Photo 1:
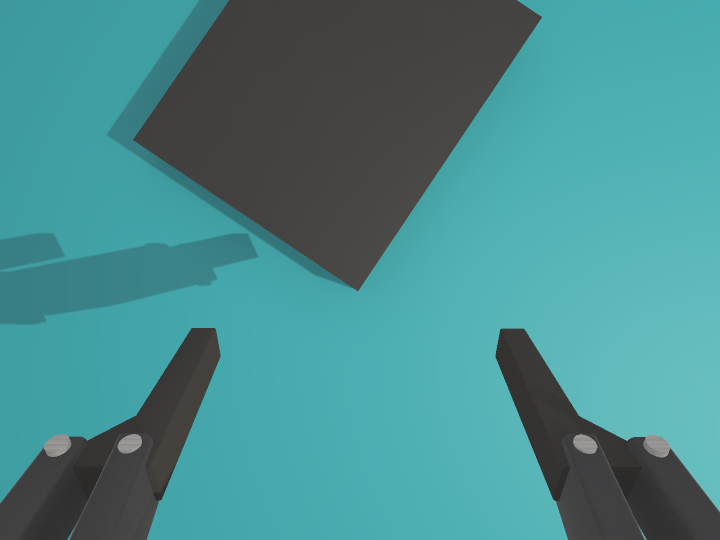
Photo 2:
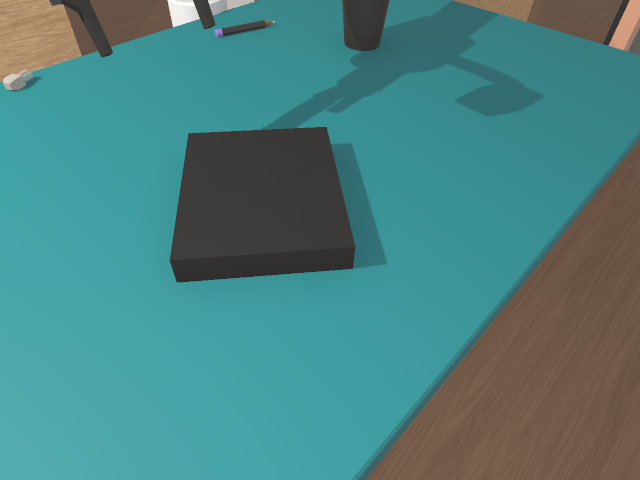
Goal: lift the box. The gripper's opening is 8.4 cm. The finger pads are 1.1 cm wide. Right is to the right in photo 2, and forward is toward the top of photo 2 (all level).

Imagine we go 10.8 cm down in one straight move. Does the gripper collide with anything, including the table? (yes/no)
yes
